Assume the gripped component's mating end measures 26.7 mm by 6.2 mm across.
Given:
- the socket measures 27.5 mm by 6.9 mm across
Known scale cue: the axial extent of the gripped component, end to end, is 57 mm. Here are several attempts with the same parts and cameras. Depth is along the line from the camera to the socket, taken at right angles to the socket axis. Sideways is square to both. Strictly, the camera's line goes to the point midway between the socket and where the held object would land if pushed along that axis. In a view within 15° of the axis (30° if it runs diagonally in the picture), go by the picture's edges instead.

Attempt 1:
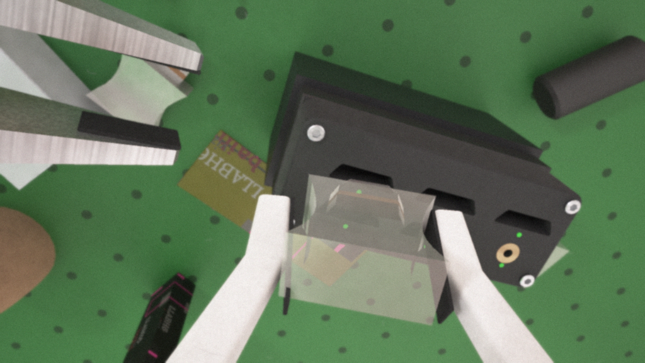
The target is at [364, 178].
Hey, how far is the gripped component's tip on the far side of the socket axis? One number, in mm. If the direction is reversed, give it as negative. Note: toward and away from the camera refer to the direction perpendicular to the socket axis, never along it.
-0.3
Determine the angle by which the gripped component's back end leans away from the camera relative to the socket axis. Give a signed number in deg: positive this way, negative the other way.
-5
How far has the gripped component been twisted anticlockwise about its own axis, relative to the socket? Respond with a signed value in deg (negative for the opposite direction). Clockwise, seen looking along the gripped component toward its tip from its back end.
11
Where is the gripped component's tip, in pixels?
[368, 187]
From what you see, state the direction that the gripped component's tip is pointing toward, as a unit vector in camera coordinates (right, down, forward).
[0.13, -0.41, 0.90]

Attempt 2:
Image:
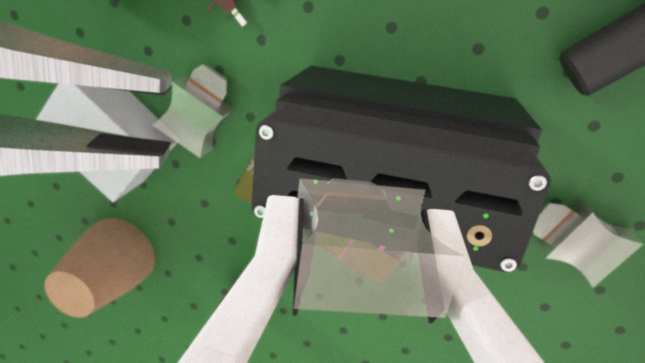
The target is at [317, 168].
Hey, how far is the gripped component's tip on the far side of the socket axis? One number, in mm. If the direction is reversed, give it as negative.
-12.1
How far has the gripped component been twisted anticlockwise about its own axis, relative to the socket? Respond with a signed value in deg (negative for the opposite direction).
-1
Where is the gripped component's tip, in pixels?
[351, 185]
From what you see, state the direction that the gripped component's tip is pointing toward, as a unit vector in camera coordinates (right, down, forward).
[-0.06, -0.44, 0.90]

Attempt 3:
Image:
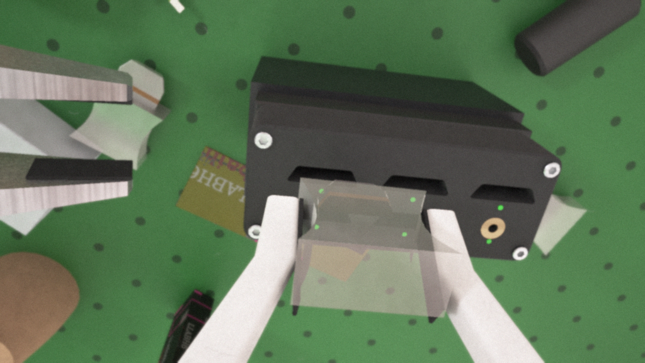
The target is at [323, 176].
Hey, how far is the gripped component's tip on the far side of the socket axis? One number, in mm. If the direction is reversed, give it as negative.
3.5
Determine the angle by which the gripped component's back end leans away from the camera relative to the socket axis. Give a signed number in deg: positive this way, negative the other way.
-2
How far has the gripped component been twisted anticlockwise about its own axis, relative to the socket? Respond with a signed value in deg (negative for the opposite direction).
0
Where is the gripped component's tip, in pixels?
[353, 187]
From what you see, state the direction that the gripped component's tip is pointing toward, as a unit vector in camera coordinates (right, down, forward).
[-0.03, -0.41, 0.91]

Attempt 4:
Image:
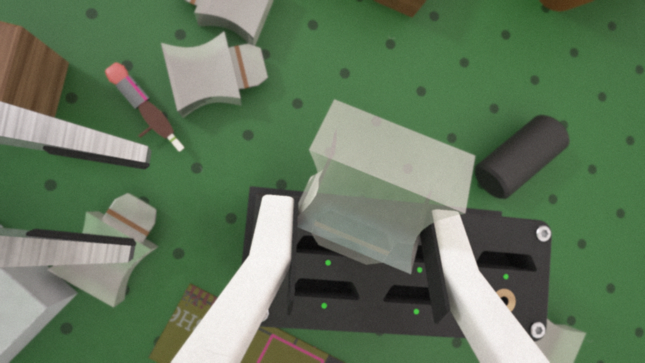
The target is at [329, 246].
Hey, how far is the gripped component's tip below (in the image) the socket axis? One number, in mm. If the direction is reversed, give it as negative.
0.4
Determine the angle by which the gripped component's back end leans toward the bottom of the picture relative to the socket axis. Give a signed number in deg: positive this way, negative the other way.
-31
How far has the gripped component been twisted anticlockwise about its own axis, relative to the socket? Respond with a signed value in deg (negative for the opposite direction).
-20
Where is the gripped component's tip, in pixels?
[344, 249]
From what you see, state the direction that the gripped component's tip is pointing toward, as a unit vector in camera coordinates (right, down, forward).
[-0.19, 0.56, 0.80]
